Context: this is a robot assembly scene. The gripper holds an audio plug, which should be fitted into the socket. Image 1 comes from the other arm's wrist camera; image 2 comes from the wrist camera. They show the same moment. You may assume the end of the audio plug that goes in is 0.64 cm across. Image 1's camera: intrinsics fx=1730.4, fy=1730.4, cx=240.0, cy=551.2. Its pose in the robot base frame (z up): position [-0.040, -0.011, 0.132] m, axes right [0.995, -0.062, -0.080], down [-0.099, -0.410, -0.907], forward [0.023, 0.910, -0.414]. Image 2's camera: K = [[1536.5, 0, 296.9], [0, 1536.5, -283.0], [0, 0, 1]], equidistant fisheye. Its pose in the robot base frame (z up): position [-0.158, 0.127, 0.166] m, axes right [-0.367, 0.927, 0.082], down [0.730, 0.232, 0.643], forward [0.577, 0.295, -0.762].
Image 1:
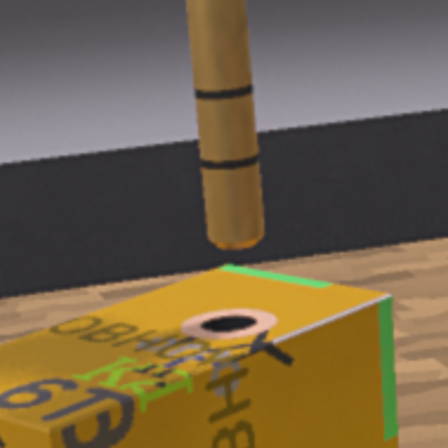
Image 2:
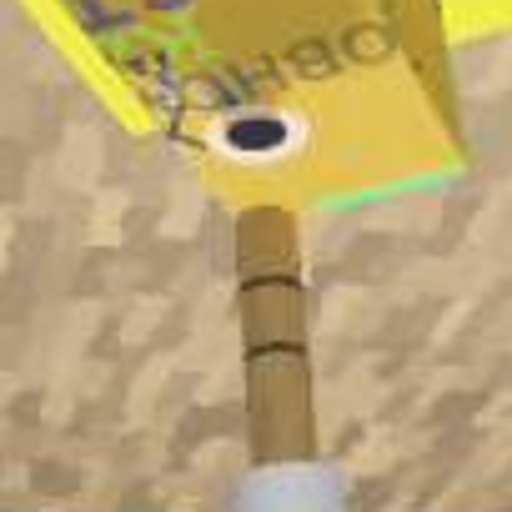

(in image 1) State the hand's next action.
Shift the audio plug 1.7 mm left and 0.9 mm towards the camera. Then slide it straight in.
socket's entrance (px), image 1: (229, 323)
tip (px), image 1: (237, 243)
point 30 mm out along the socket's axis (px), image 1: (205, 53)
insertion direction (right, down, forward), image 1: [0.08, 0.91, 0.41]
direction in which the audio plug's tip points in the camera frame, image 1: [0.09, 0.91, 0.42]
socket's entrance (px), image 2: (256, 134)
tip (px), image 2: (264, 214)
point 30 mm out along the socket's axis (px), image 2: (277, 391)
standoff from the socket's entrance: 8.9 mm
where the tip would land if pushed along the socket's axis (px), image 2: (258, 144)
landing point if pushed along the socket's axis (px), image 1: (243, 320)
